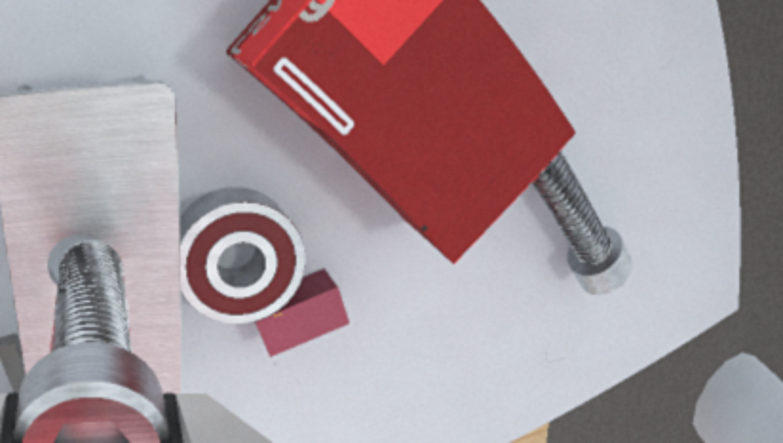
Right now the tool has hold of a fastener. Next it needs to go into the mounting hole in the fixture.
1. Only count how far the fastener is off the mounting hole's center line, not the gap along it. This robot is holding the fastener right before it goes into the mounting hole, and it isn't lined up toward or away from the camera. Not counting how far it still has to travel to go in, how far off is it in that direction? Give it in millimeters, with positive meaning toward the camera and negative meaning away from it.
+4 mm
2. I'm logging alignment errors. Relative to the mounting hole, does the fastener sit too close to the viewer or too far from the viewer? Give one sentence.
It sits too close to the viewer.
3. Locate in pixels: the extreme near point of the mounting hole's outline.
[80, 234]
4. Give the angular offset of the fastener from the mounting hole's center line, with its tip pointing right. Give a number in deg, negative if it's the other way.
0
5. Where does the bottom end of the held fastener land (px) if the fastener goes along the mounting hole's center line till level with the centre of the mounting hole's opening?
[91, 251]
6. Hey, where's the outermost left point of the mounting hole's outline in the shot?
[47, 265]
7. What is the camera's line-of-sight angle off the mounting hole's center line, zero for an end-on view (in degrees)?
23
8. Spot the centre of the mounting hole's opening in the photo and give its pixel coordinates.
[80, 265]
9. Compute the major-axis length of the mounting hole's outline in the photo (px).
66
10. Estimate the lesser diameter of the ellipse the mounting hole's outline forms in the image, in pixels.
60
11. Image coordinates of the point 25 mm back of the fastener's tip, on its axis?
[91, 314]
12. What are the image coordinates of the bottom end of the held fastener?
[91, 268]
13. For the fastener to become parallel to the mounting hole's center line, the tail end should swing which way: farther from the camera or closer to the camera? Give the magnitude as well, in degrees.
0°
